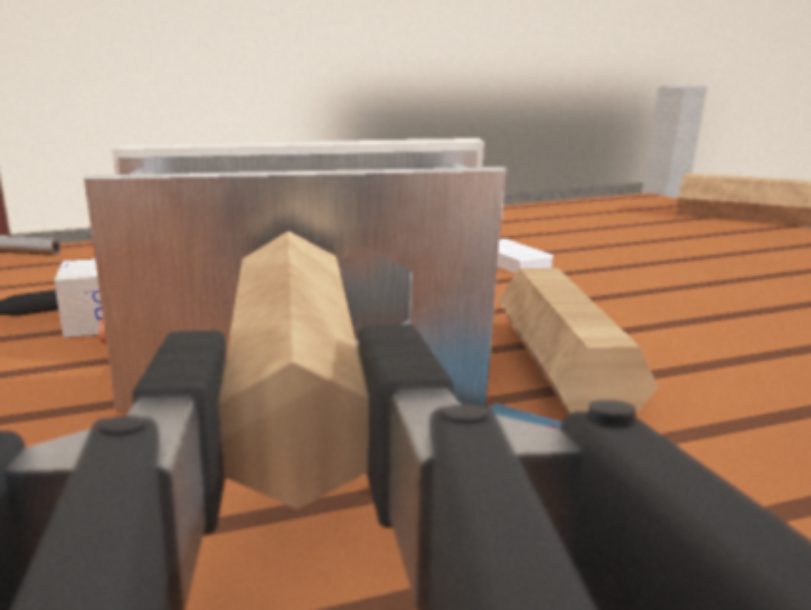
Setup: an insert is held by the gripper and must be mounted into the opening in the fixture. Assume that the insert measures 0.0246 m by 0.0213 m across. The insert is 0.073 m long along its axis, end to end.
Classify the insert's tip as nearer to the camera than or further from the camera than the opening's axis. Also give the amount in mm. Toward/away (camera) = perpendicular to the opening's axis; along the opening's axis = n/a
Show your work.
Tip at [290, 283], opening at [365, 298]
Gap along the axis ≈ 8.9 mm
Pushed straight in, it lands at [291, 273]
Its miss has a component of 28.6 px nearer to the camera
Scale that way ≈ 3.97 px/mm
Offset = 28.6 / 3.97 = 7.2 mm
Final answer: Nearer, 7.2 mm
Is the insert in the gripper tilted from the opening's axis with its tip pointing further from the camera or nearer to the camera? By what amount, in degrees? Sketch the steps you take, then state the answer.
If it were straight, the insert would be seen about 16° from end-on
It's seen about 18° from end-on
Its back end leans 18 - 16 = 2° further from the camera, so its tip points nearer to the camera
Final answer: Nearer, 2°
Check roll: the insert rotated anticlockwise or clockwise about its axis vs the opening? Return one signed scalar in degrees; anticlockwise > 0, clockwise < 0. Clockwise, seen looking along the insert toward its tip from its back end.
0
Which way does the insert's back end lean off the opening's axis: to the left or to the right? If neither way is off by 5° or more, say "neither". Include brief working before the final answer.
Tip at [290, 283]
50 mm back along its center line: [292, 373]
If it were straight, that would be at [280, 365]
The difference has a component of 11.8 px to the right
At about 5.8 px/mm, that's 11.8 / 5.8 = 2.0 mm
Its back end leans asin(2.0 / 50) = 2° that way, so its tip points to the left
Final answer: neither
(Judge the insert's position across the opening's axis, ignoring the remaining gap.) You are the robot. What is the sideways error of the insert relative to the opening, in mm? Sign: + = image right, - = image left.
-17.8 mm
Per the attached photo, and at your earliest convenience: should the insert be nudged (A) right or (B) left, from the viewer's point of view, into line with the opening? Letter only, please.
A
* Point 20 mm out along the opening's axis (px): [370, 325]
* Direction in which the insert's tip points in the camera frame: [-0.03, -0.44, 0.90]
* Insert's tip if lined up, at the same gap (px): [367, 309]
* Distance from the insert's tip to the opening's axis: 19.2 mm
